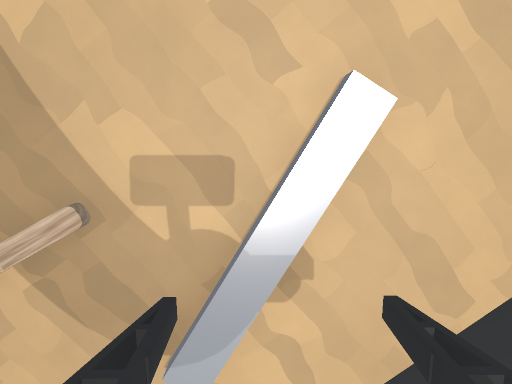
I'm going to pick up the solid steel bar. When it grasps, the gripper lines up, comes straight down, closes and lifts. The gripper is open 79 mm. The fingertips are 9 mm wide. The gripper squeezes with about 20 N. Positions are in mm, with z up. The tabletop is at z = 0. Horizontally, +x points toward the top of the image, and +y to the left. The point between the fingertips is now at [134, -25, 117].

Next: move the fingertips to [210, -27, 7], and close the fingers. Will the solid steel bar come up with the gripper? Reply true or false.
false
